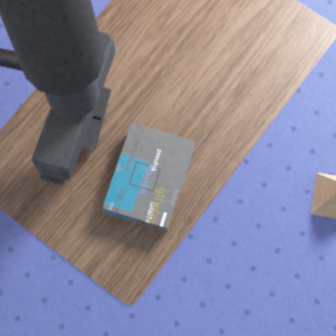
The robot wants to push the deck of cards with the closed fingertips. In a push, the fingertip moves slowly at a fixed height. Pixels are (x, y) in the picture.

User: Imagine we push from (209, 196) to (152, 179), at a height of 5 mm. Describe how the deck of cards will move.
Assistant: It slides along with almost no turn.
